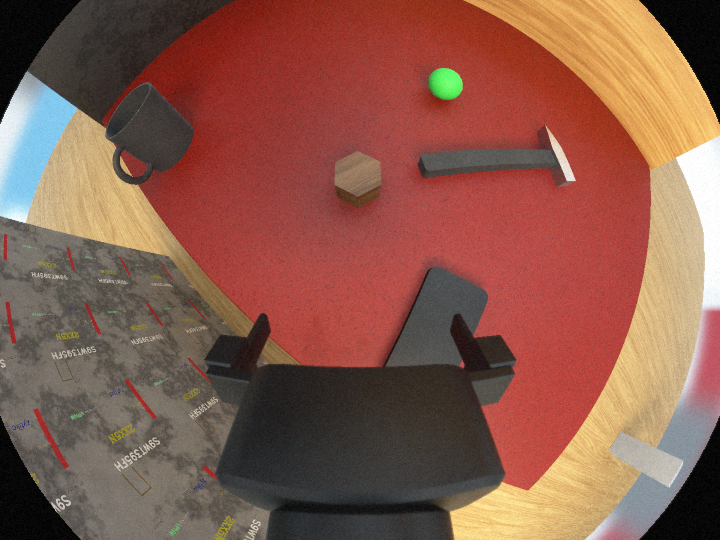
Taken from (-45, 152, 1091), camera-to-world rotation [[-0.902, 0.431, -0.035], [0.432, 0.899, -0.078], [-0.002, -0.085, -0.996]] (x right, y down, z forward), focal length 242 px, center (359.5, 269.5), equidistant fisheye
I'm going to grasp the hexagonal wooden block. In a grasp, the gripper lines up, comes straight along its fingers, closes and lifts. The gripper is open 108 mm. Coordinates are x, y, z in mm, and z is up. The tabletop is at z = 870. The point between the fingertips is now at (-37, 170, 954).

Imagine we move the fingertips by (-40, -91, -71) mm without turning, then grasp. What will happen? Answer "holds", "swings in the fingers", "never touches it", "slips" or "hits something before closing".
slips
